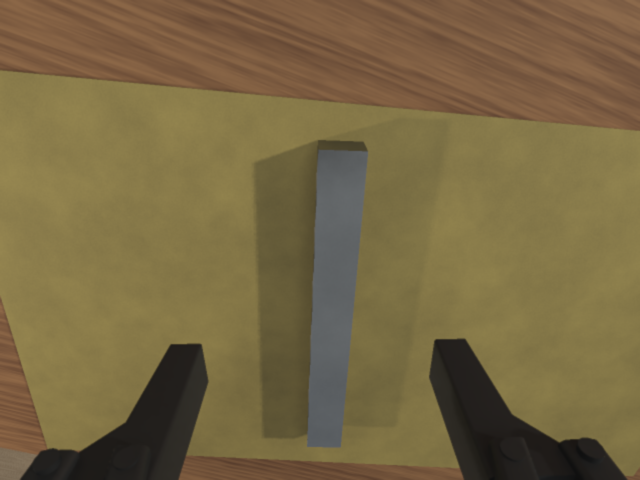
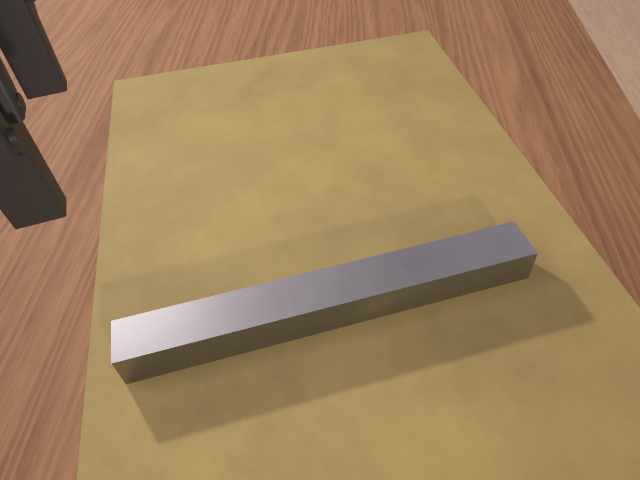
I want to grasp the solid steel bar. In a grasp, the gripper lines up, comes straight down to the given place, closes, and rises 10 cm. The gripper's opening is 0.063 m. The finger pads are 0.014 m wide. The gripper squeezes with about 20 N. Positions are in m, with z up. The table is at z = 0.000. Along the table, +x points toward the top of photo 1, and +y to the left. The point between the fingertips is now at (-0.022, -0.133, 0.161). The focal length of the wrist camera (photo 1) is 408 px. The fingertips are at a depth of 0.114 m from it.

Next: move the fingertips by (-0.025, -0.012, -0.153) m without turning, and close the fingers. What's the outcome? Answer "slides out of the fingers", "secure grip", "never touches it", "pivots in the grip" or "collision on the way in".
pivots in the grip
